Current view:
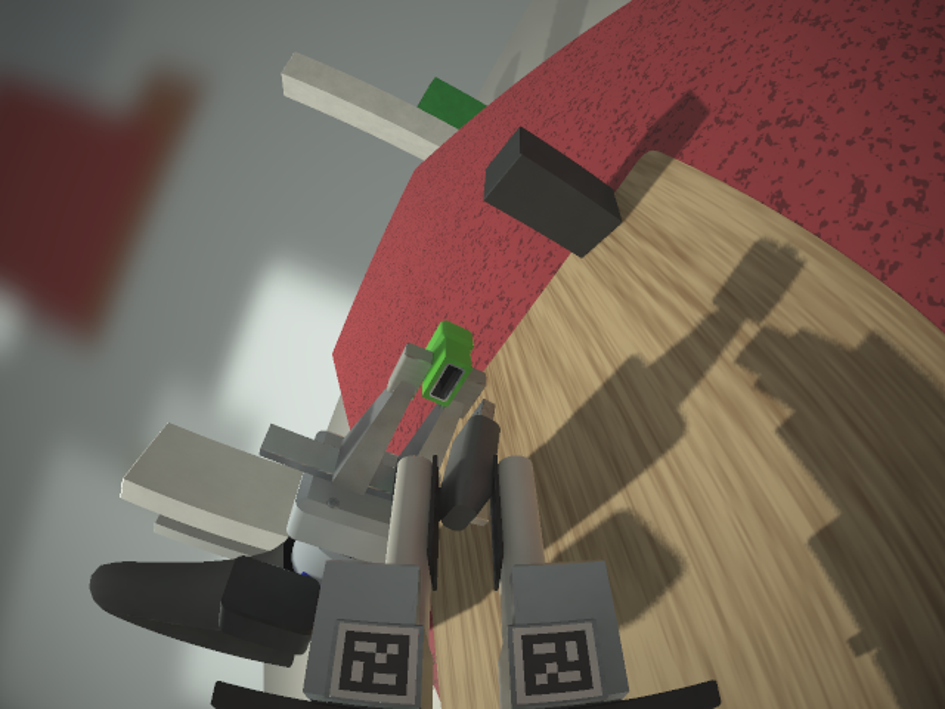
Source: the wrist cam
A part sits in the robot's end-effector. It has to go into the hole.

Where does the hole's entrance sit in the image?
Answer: (446, 382)

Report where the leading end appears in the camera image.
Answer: (480, 413)

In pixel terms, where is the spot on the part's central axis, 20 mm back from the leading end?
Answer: (472, 453)

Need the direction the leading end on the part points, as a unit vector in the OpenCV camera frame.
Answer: [0.14, -0.48, 0.87]

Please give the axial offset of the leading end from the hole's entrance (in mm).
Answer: 2.3

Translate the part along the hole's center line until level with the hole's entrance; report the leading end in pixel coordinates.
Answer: (480, 409)

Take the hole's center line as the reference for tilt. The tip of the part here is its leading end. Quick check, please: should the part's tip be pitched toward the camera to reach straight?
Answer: Yes

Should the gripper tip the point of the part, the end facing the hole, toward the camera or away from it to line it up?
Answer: Toward the camera

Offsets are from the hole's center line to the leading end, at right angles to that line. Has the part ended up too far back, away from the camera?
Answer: Yes

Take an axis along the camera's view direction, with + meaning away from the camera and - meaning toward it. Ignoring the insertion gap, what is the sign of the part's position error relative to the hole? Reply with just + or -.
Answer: +

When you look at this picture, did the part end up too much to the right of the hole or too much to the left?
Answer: right

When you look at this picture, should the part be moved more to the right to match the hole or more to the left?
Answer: left

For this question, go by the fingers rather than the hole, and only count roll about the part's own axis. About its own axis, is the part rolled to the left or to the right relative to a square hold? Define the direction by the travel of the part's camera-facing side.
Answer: right

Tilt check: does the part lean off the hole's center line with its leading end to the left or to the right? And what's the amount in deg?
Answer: 12° right

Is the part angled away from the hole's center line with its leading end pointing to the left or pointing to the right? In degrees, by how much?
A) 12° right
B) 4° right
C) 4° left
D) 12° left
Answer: A
